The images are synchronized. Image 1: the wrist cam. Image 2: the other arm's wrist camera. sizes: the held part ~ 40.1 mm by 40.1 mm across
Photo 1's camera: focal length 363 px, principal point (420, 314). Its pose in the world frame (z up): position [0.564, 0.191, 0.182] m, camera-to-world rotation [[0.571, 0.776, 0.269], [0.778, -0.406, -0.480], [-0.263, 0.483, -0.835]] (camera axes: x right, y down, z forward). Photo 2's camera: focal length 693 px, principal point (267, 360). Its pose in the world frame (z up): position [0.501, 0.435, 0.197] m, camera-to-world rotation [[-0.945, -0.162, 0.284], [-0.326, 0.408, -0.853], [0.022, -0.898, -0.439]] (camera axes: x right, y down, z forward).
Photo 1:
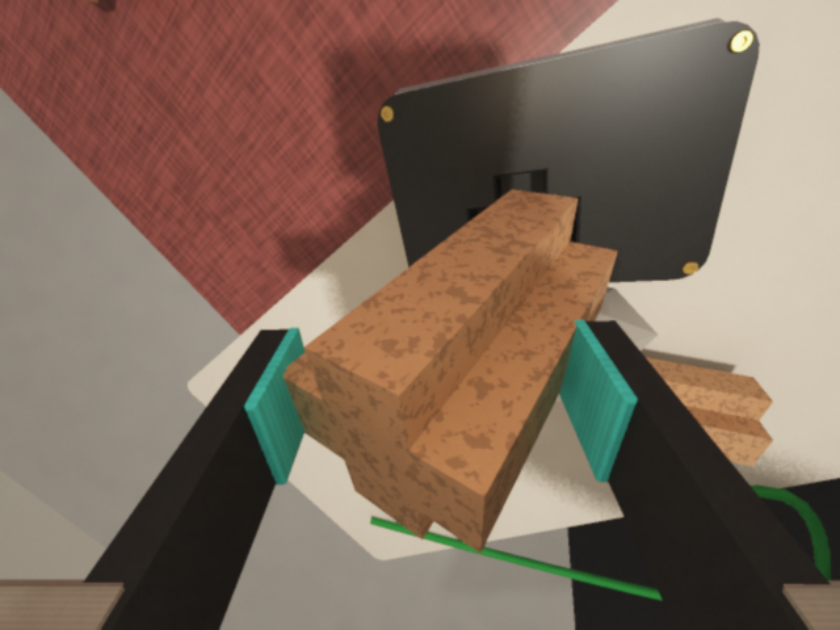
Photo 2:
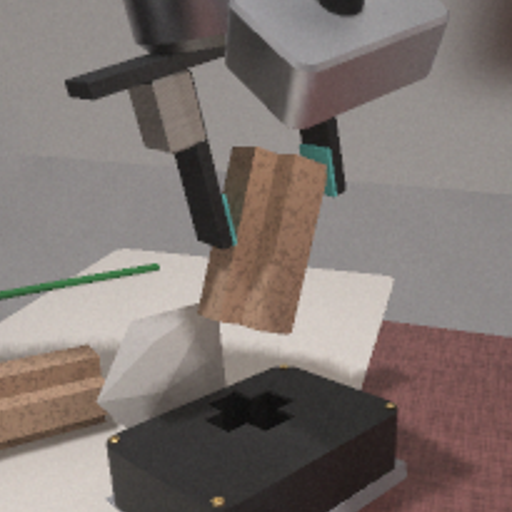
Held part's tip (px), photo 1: (534, 263)
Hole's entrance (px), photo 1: (522, 227)
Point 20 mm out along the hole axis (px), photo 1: (520, 247)
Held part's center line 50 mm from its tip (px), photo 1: (442, 371)
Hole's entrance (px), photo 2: (248, 409)
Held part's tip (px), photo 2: (245, 323)
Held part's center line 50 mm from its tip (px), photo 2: (270, 210)
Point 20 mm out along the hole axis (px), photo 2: (246, 370)
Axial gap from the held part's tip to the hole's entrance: 46 mm
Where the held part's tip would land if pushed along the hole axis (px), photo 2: (249, 416)
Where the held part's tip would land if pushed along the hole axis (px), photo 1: (534, 211)

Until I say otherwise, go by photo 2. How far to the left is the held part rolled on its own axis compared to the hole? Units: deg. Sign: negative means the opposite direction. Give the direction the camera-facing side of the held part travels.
8

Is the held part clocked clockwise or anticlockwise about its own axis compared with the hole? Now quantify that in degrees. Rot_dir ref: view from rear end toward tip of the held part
Clockwise, 8°

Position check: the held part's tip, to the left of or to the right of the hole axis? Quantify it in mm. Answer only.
0 mm

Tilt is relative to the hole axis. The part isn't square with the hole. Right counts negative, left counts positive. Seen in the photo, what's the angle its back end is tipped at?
-15°

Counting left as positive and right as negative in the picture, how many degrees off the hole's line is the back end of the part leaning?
-15°

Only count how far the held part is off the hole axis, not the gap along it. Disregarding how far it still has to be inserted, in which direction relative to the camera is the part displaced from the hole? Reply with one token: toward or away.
toward

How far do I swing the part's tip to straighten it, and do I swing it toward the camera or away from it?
15°, away from the camera

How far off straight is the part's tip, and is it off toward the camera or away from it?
15°, toward the camera
